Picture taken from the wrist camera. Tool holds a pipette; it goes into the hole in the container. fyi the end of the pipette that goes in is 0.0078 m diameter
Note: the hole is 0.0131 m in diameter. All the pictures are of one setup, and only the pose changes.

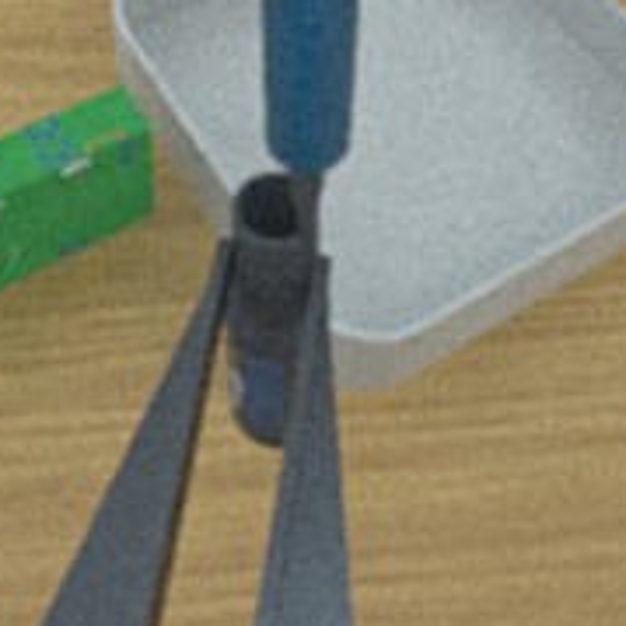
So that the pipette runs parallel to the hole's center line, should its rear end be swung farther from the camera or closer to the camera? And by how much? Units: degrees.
0°

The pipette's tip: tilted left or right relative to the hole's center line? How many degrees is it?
0°

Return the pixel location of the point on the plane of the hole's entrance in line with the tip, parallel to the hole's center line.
[306, 239]

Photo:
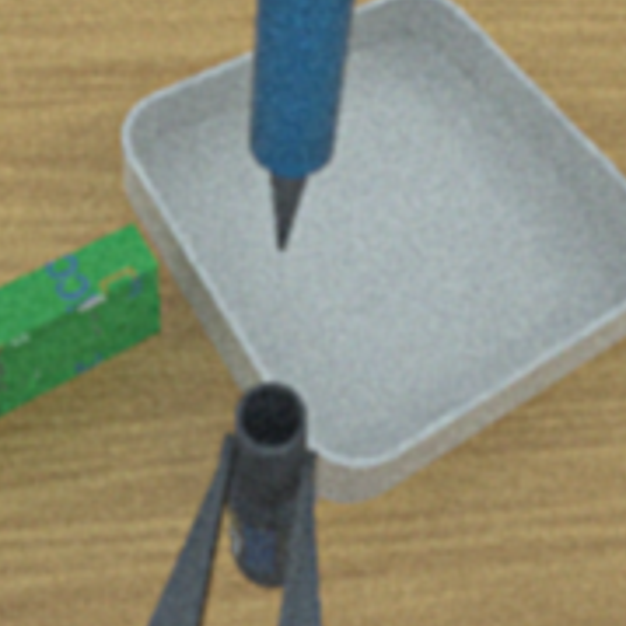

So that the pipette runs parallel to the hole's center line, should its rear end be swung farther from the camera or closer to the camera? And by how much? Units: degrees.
Closer, 2°

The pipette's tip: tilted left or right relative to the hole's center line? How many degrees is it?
Left, 3°

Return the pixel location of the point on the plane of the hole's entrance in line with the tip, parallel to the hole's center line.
[280, 417]

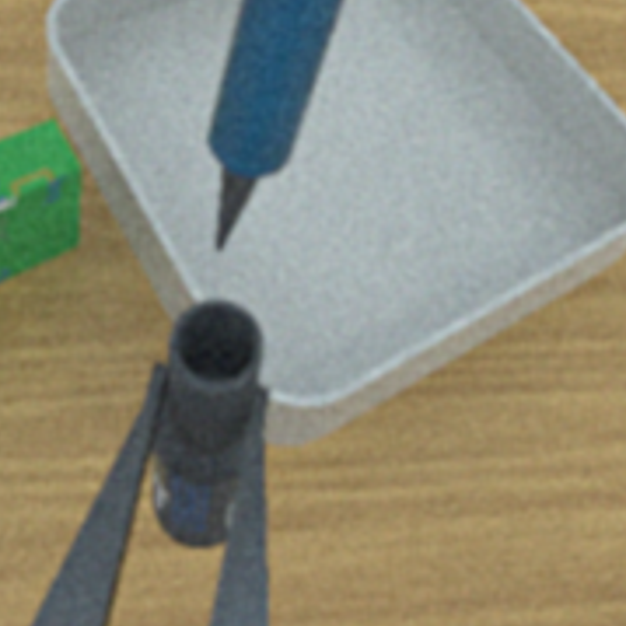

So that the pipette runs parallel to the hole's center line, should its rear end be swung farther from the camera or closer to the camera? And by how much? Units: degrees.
Closer, 6°

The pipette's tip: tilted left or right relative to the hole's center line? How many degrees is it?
Left, 7°

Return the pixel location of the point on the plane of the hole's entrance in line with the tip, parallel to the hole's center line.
[217, 265]

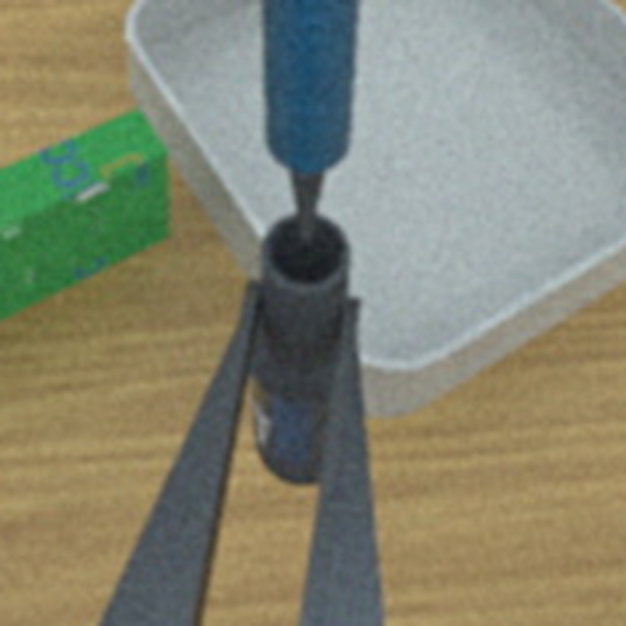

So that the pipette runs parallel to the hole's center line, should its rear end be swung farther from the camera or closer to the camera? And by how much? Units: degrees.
0°

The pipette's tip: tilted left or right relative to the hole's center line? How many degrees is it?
0°

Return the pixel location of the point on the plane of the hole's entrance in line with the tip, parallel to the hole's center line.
[305, 250]

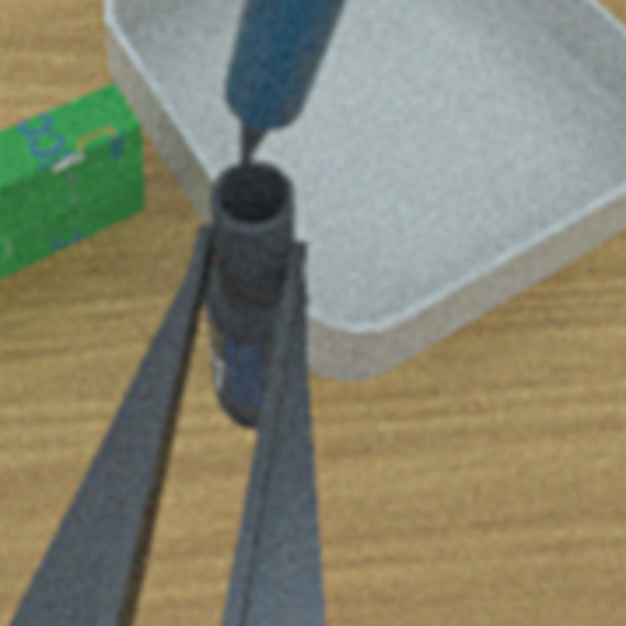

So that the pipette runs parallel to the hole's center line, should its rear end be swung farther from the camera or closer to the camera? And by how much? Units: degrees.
Farther, 14°

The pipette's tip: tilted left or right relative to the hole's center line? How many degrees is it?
Left, 8°

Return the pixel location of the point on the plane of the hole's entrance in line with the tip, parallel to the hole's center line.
[244, 189]

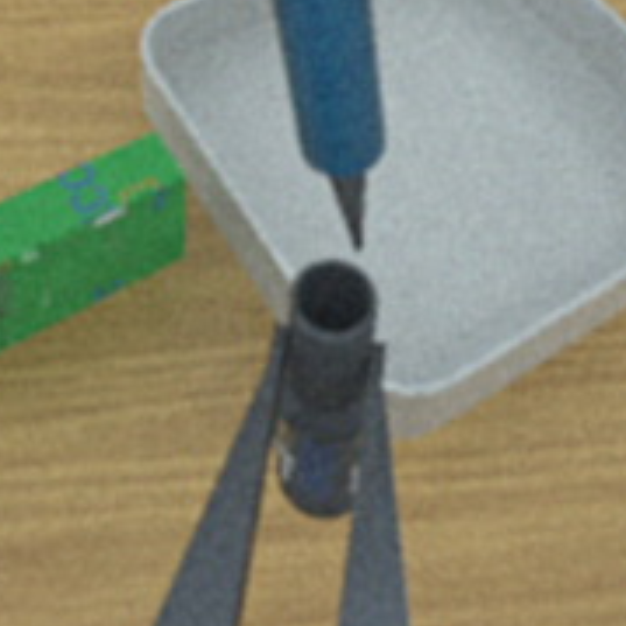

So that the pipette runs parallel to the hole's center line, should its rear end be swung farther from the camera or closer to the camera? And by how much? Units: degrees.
Closer, 1°

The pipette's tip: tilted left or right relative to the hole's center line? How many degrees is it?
Right, 7°

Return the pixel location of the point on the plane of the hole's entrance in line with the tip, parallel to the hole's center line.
[355, 283]

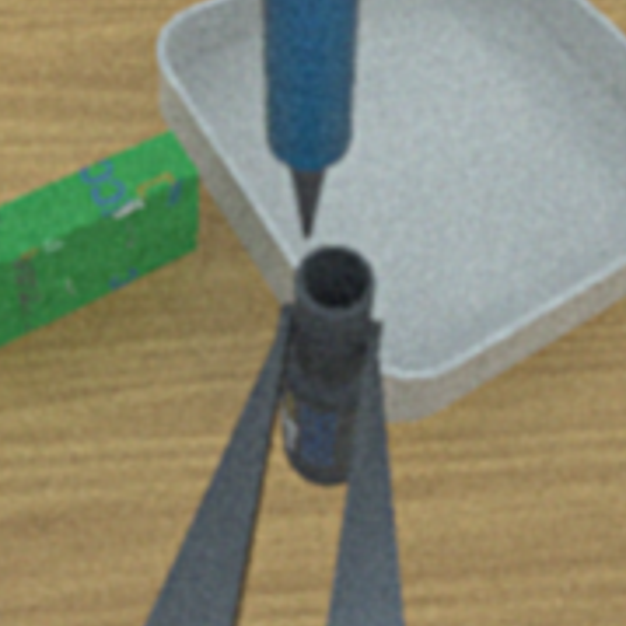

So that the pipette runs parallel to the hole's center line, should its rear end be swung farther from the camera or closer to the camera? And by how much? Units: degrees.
0°

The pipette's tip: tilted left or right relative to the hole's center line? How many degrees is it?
0°

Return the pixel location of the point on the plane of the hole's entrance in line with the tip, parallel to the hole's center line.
[305, 316]

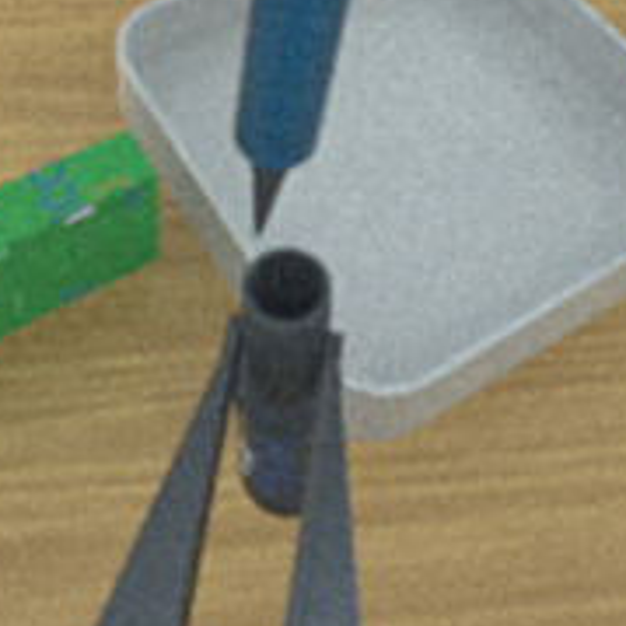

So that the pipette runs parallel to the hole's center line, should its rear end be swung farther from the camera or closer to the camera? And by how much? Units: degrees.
Farther, 1°

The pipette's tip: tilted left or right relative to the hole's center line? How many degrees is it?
Left, 7°

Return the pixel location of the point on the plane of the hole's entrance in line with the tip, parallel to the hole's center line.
[258, 255]
